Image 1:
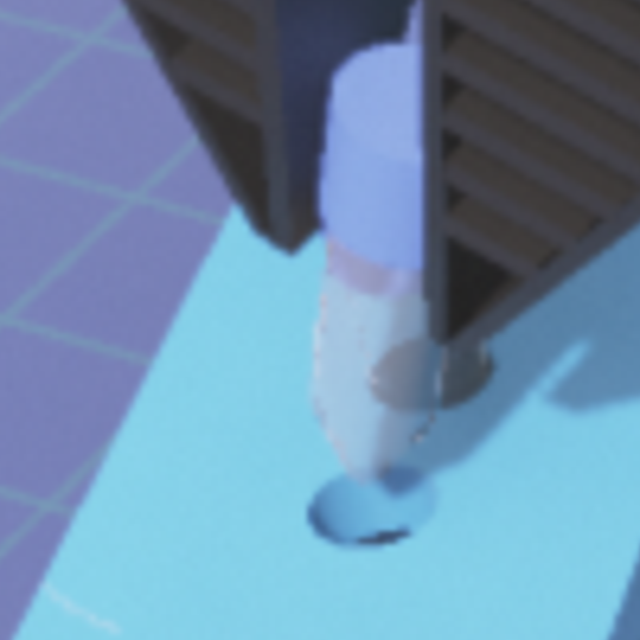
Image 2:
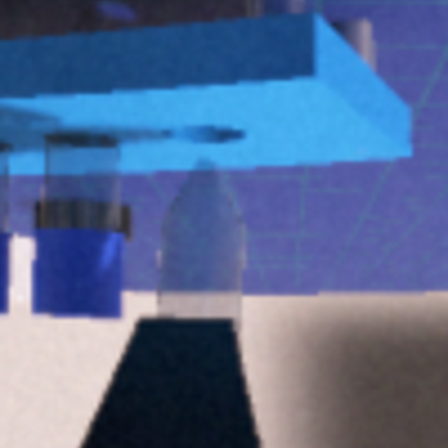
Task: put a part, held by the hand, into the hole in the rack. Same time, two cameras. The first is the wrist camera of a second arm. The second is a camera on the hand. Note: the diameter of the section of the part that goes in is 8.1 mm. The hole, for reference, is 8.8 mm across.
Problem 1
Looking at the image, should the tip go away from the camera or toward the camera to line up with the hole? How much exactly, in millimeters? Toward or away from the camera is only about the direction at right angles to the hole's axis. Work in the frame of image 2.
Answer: away, 0.2 mm
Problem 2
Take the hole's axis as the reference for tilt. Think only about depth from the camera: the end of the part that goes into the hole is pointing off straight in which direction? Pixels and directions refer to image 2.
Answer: Away from the camera
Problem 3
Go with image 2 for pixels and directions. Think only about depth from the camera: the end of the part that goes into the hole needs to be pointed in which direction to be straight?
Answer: Toward the camera
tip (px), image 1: [363, 473]
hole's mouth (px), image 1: [373, 505]
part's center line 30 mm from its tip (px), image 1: [408, 153]
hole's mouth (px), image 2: [204, 134]
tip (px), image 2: [206, 163]
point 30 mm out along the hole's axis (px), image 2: [200, 424]
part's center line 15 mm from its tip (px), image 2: [199, 296]
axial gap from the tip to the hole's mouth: 3.0 mm
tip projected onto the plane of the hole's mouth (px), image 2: [206, 134]
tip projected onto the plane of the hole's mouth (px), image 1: [373, 508]
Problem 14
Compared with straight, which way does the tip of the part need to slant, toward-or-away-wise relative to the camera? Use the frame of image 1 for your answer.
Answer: Toward the camera
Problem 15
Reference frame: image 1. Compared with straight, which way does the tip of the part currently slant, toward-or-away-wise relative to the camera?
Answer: Away from the camera
